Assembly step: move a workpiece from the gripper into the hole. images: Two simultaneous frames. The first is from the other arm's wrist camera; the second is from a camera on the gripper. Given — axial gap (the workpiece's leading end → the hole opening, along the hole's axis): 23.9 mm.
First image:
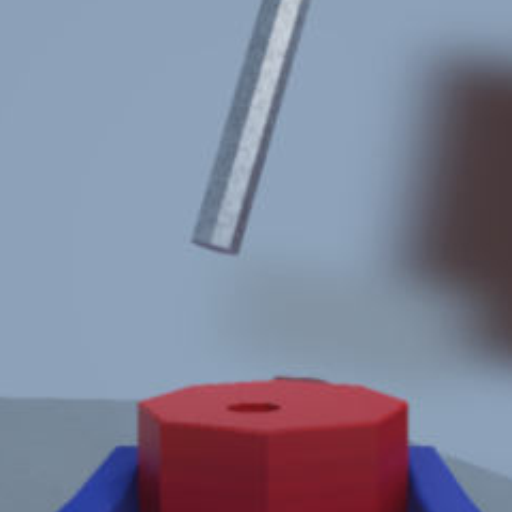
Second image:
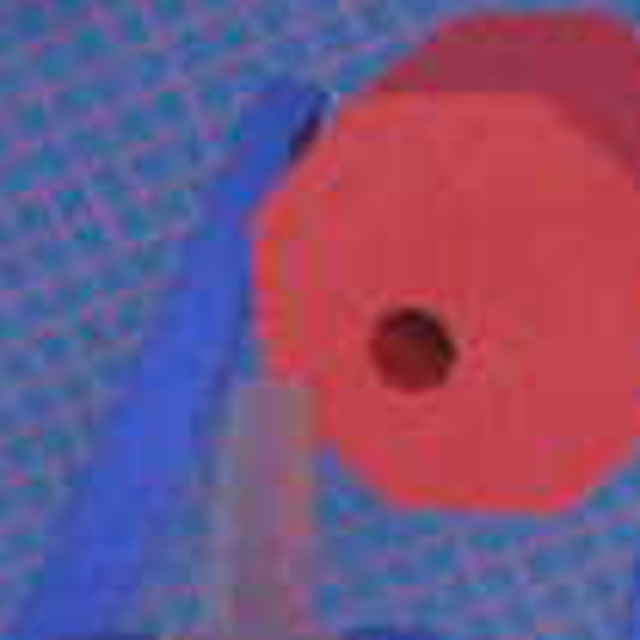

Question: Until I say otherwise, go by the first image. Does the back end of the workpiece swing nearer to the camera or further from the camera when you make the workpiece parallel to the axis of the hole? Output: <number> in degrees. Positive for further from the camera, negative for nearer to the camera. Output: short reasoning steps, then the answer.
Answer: If it were straight, the workpiece would be seen about 90° from end-on
It's seen about 98° from end-on
Its back end leans 98 - 90 = 8° further from the camera, so its tip points nearer to the camera
Answer: -8
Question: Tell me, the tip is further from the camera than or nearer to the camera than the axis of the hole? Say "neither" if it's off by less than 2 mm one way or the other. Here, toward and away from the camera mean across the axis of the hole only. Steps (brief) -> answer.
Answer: The first image: tip at (214, 248), hole at (253, 407)
The second image: tip at (270, 418), hole at (411, 350)
Let g be the gap along the axis, d the offset away from the first image's camera, and s the offset to the right in the first image
s ≈ -5.8 mm
In the first image it looks 23.6 mm out along the axis: 0.98 g + 0.19 d = 23.6
In the second image it looks 11.5 mm out along the axis: 0.42 g - 0.84 d - 0.34 s = 11.5
Solving: g = 24.0 mm, d = 0.6 mm
Answer: neither
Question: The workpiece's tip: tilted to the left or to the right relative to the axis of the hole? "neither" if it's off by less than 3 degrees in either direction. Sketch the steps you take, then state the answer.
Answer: Tip at (214, 248)
30 mm back along its center line: (267, 64)
If it were straight, that would be at (214, 47)
The difference has a component of 53.8 px to the right
At about 6.59 px/mm, that's 53.8 / 6.59 = 8.2 mm
Its back end leans asin(8.2 / 30) = 16° that way, so its tip points to the left
Answer: Left
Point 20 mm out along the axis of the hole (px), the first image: (253, 274)
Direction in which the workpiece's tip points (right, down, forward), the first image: [-0.26, 0.95, -0.15]
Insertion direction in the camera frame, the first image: [0.00, 1.00, 0.01]
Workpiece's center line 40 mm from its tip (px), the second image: (257, 609)
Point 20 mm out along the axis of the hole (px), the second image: (348, 431)
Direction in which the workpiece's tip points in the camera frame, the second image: [0.01, -0.15, 0.99]
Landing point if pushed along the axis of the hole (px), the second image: (353, 324)
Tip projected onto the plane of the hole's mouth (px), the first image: (214, 407)
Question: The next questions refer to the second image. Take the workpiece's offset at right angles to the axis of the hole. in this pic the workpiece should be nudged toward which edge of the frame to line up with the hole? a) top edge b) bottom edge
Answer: b
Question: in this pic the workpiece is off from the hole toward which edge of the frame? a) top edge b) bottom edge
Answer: a
